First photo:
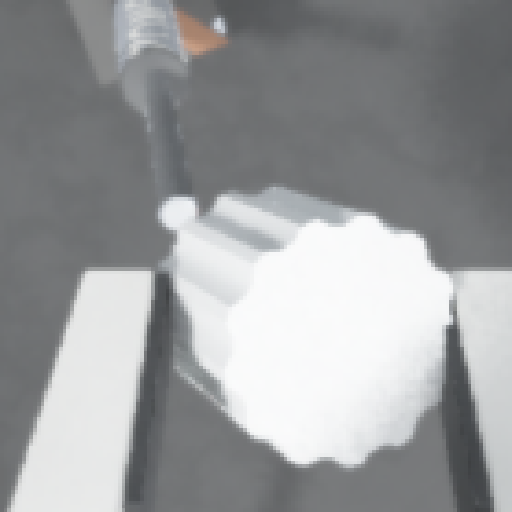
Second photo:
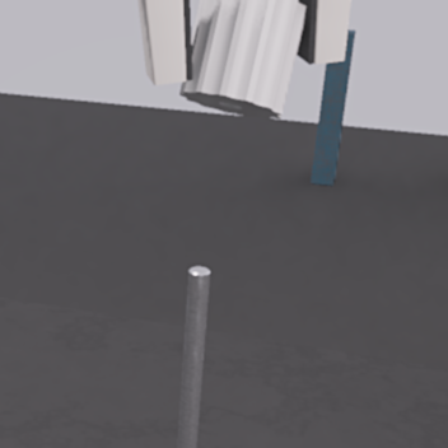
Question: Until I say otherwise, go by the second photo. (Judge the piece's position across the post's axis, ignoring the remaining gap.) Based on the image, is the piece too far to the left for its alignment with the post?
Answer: No

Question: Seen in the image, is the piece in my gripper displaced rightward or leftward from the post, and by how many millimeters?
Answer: Rightward, 4.3 mm

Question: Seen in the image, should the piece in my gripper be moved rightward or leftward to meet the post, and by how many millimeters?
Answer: Leftward, 4.3 mm

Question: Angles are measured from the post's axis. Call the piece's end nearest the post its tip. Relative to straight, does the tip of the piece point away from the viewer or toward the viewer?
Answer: toward

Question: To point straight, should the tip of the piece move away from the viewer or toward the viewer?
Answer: away

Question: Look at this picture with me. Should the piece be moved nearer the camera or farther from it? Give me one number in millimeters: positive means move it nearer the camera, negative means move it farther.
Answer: +7.9 mm

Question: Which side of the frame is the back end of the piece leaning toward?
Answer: Right

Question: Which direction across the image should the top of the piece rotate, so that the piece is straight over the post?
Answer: Left

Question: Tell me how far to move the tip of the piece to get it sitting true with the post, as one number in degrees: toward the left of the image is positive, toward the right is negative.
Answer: -9°
